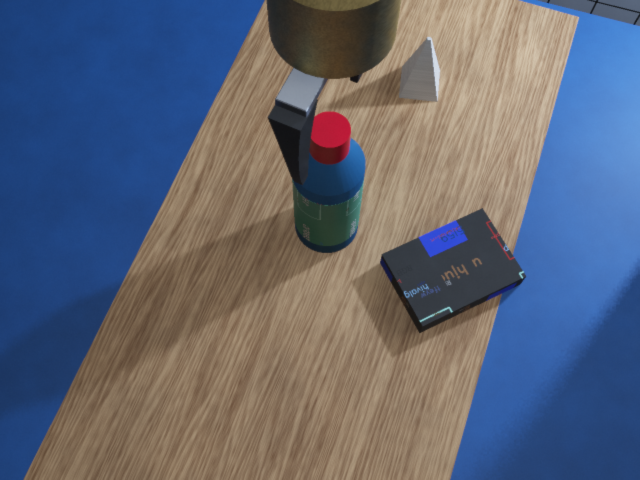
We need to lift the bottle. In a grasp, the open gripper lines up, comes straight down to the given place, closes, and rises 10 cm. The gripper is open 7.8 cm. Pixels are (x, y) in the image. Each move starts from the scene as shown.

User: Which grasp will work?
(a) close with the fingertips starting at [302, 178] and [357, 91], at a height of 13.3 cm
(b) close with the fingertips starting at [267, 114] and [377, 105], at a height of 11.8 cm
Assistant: (a)
